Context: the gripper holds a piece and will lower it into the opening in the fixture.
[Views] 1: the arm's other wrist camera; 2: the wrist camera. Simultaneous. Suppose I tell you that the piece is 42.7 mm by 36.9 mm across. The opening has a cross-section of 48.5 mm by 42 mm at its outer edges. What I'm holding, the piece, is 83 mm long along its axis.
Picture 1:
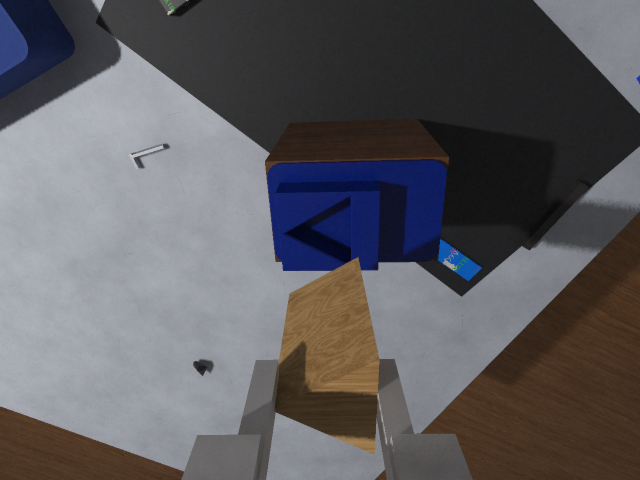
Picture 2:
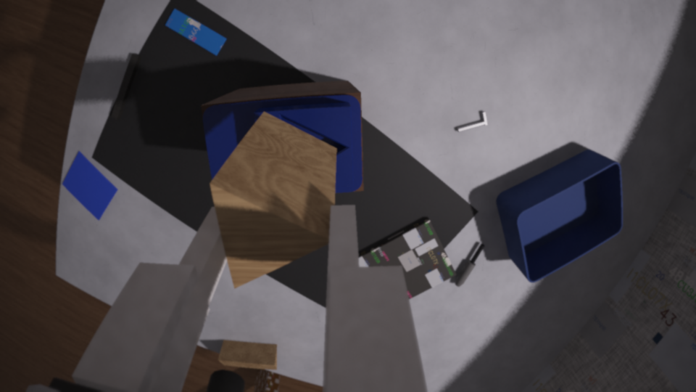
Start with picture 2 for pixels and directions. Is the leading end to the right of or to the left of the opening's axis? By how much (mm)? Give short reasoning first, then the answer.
Leading end at [290, 149], opening at [304, 150]
Gap along the axis ≈ 46.6 mm
Pushed straight in, it lands at [296, 131]
Its miss has a component of 7.6 px to the left
Scale that way ≈ 1.51 px/mm
Offset = 7.6 / 1.51 = 5.0 mm
Answer: 5.0 mm left
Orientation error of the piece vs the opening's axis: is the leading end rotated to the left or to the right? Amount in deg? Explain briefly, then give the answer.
Leading end at [290, 149]
50 mm back along its center line: [274, 193]
If it were straight, that would be at [279, 181]
The difference has a component of 6.5 px to the left
At about 2.46 px/mm, that's 6.5 / 2.46 = 2.6 mm
Its rear end leans asin(2.6 / 50) = 3° that way, so its leading end points to the right
Answer: 3 degrees right
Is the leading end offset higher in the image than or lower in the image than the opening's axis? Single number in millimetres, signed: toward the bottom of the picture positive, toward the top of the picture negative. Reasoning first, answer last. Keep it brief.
Leading end at [290, 149], opening at [304, 150]
Gap along the axis ≈ 46.6 mm
Pushed straight in, it lands at [296, 131]
Its miss has a component of 19.1 px toward the top of the picture
Scale that way ≈ 1.47 px/mm
Offset = 19.1 / 1.47 = 13.0 mm
Answer: -13.0
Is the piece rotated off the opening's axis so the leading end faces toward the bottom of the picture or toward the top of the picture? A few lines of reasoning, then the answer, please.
Leading end at [290, 149]
50 mm back along its center line: [274, 193]
If it were straight, that would be at [279, 181]
The difference has a component of 11.9 px toward the bottom of the picture
At about 2.34 px/mm, that's 11.9 / 2.34 = 5.1 mm
Its rear end leans asin(5.1 / 50) = 6° that way, so its leading end points toward the top of the picture
Answer: up
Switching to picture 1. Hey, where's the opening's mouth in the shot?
[328, 233]
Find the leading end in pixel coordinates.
[334, 293]
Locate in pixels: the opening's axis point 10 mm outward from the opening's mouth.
[328, 240]
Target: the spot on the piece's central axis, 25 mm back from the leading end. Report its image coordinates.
[336, 318]
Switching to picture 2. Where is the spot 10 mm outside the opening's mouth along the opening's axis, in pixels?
[304, 154]
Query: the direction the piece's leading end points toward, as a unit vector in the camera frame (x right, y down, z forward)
[-0.02, -0.48, 0.88]
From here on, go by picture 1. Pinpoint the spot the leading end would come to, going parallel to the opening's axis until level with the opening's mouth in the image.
[336, 251]
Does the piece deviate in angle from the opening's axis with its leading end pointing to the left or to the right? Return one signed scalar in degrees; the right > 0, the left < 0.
-3
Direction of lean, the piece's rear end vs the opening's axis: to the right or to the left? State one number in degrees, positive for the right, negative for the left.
3
